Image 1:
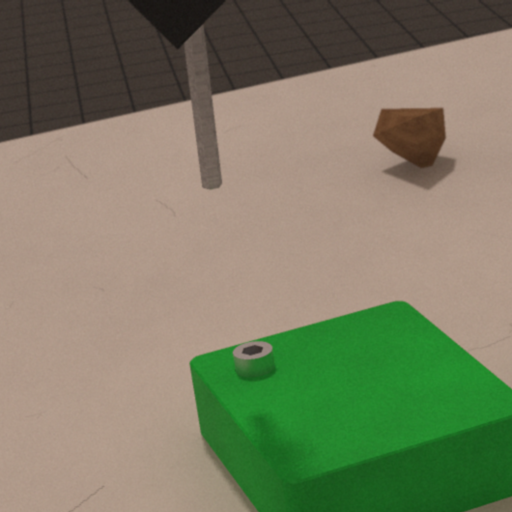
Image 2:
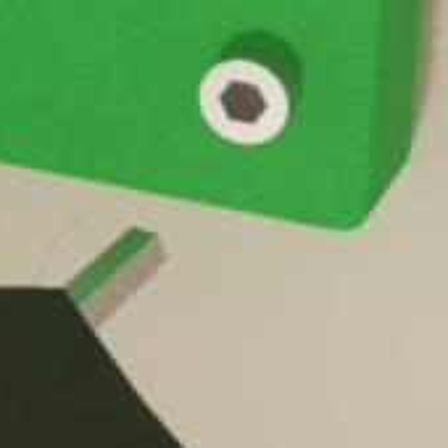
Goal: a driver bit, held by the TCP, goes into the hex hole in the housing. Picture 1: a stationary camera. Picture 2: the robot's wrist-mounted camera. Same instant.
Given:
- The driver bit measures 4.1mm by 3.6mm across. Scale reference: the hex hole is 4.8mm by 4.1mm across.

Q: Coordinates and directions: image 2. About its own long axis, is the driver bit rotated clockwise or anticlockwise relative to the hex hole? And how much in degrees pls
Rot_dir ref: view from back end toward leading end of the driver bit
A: Clockwise, 4°
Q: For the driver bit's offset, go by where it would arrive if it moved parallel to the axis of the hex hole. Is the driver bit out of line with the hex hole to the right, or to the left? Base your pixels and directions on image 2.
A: right
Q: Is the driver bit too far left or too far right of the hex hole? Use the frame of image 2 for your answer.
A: right
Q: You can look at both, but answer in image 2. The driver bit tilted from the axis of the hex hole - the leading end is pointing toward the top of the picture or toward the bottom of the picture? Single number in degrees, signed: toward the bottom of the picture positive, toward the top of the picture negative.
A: 2
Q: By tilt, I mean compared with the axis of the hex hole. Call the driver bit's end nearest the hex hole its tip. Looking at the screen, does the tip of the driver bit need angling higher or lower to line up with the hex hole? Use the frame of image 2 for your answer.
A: Higher
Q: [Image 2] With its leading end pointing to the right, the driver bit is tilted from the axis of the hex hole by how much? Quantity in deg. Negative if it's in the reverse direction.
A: 1
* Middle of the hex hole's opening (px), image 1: (252, 350)
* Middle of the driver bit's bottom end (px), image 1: (212, 186)
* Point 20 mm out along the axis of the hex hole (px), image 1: (239, 260)
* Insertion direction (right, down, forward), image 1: [0.12, 0.91, 0.39]
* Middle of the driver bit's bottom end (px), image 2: (143, 250)
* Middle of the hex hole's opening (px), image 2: (242, 102)
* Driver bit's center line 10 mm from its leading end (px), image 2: (94, 294)
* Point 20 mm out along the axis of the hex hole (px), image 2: (172, 171)
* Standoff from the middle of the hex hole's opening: 36.7 mm
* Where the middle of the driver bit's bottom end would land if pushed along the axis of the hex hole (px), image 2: (278, 107)
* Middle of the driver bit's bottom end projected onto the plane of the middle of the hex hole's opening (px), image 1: (237, 354)
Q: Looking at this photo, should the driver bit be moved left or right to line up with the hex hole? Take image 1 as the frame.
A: It should be moved right.
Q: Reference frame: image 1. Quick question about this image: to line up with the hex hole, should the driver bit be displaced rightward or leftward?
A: It should be displaced rightward.
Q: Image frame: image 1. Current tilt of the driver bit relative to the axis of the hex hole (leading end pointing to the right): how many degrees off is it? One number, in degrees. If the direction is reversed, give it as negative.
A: -1
